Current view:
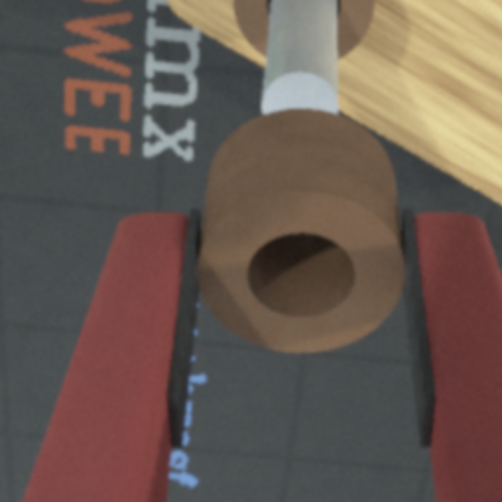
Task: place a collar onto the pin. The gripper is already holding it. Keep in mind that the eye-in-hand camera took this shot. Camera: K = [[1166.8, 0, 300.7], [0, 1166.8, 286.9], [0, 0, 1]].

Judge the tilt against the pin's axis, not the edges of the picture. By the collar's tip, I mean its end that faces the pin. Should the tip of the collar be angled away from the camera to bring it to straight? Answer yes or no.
yes
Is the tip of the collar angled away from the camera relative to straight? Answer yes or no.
no
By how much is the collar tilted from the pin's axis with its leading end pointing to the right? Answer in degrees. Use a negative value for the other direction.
-1.0
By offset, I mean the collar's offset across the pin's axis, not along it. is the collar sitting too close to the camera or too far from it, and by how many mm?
too close to the camera, 0.8 mm
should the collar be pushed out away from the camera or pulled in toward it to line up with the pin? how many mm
pushed out away from the camera, 0.8 mm
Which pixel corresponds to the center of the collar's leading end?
(301, 188)
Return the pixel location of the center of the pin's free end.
(300, 106)
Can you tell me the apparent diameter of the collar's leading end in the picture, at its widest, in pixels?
187 px
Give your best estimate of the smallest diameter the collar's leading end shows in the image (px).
155 px
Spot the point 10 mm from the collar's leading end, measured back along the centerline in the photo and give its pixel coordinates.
(301, 247)
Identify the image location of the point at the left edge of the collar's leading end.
(207, 186)
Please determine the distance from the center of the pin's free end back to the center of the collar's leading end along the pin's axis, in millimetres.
18.8 mm
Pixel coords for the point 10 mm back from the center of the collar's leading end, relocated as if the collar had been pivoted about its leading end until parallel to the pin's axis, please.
(299, 244)
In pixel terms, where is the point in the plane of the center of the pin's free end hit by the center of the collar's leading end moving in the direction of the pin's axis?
(303, 100)
